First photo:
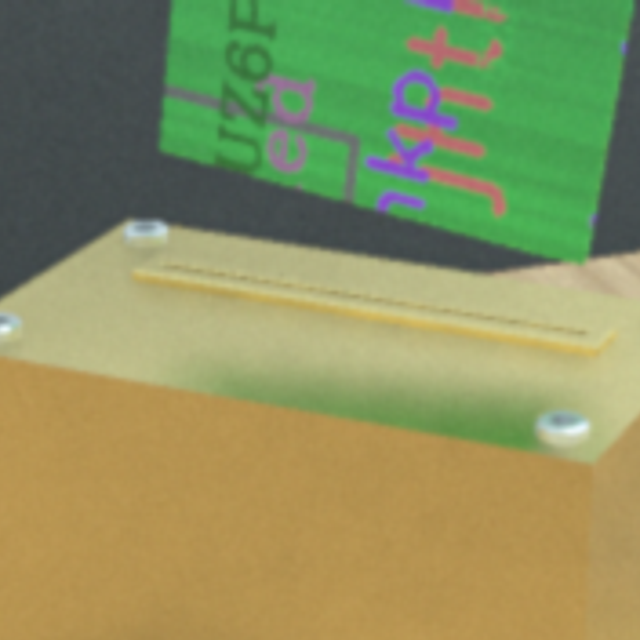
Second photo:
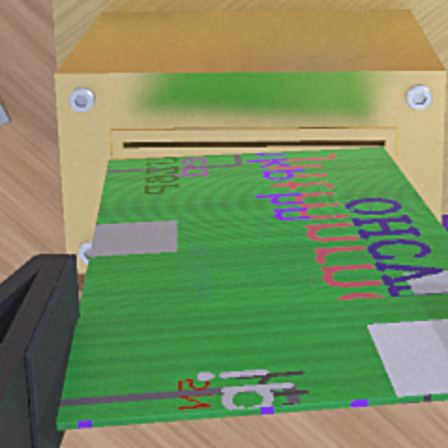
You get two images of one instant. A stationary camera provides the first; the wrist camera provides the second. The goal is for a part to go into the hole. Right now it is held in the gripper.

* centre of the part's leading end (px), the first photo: [367, 206]
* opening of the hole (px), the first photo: [367, 296]
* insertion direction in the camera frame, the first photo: [0.01, 0.83, 0.55]
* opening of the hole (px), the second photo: [253, 144]
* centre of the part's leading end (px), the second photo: [248, 155]
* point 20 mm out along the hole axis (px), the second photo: [250, 185]
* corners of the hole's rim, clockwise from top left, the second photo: [127, 142], [380, 140], [379, 146], [127, 148]
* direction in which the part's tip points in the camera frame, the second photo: [-0.11, -0.15, 0.98]
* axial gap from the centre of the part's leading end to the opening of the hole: 0.0101 m
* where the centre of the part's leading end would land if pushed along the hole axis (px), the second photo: [249, 136]
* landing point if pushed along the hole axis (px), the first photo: [367, 290]
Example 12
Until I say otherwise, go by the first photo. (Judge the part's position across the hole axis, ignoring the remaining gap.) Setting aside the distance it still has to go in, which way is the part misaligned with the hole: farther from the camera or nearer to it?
Farther
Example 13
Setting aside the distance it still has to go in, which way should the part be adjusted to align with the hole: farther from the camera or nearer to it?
Nearer
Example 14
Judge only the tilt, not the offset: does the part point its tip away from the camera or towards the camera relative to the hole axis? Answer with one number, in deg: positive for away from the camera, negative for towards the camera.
-1.1
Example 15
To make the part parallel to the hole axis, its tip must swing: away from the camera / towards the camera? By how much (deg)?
away, 1.1°
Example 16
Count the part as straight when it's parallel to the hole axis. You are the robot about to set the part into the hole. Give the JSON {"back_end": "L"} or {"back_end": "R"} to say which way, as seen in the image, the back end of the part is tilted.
{"back_end": "R"}
